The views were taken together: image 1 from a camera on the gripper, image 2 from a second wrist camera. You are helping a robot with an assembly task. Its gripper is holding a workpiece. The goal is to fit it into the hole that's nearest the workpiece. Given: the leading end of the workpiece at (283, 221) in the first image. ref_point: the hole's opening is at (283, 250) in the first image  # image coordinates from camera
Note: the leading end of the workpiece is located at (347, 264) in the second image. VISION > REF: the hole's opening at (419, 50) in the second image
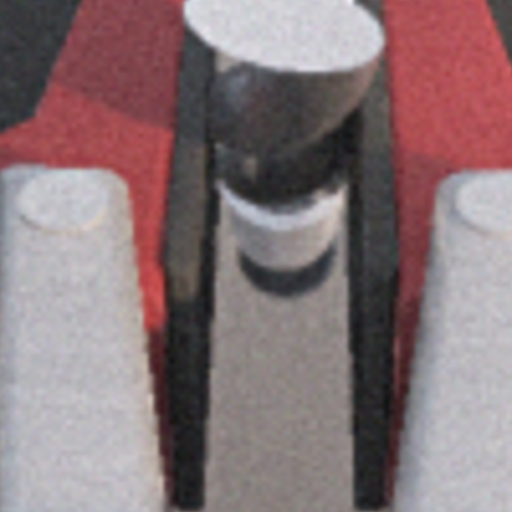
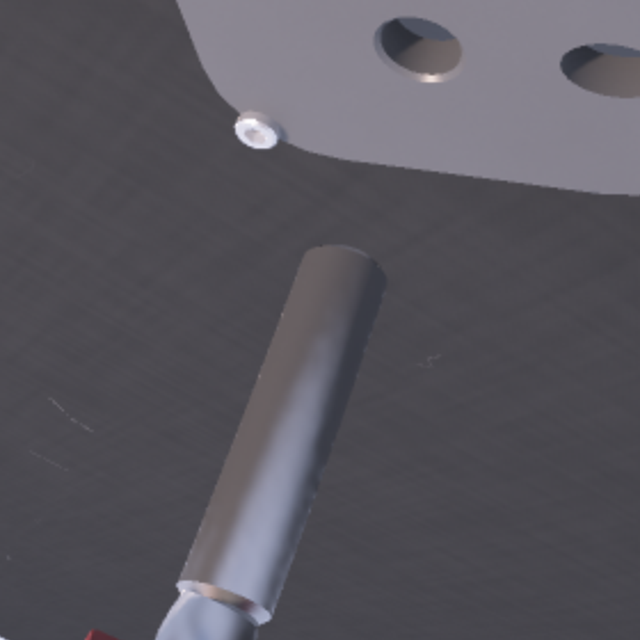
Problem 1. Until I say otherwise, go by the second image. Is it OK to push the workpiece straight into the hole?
Yes. It's lined up and straight, so slide it straight in.
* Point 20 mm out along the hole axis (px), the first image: (284, 234)
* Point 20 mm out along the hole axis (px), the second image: (376, 177)
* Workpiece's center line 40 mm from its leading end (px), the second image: (223, 602)
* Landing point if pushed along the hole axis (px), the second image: (420, 51)
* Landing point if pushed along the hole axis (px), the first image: (282, 250)
